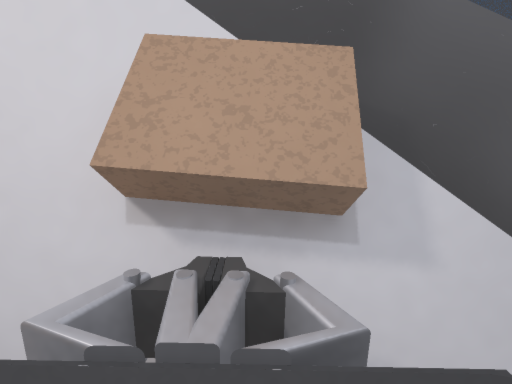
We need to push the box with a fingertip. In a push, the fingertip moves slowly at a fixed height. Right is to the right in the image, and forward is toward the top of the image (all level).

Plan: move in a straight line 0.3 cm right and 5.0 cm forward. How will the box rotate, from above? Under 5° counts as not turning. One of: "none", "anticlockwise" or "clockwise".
none

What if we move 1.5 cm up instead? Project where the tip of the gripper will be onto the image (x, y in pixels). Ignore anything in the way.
(213, 280)

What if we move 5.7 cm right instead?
(373, 285)
